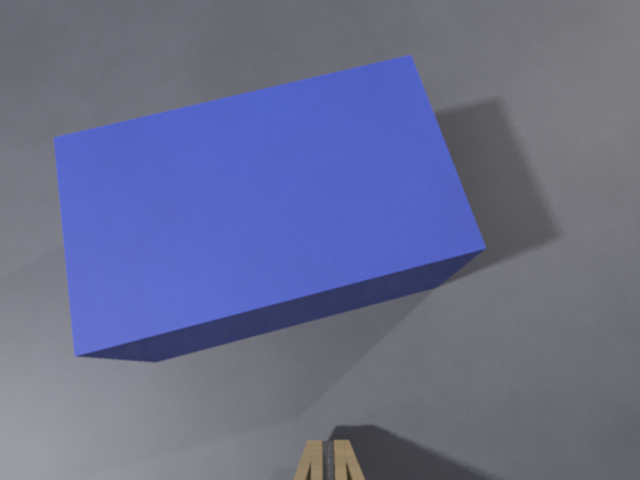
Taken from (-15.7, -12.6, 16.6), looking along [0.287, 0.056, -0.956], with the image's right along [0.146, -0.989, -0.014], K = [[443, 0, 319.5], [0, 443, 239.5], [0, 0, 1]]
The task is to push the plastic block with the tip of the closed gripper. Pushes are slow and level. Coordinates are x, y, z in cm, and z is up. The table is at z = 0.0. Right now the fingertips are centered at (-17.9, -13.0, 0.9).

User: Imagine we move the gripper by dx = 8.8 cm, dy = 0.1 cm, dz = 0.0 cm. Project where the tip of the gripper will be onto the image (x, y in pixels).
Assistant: (357, 195)

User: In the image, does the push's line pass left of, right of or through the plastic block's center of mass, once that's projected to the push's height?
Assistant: Right of it

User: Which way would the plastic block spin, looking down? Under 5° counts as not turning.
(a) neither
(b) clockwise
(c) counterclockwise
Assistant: c
